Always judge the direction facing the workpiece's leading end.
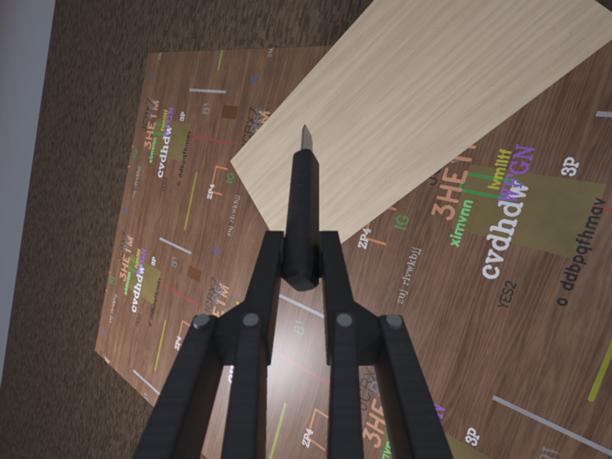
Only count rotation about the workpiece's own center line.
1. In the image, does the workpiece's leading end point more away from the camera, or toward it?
away
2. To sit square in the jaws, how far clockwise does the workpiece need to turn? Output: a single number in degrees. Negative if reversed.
-27
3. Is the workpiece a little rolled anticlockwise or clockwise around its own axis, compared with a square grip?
clockwise
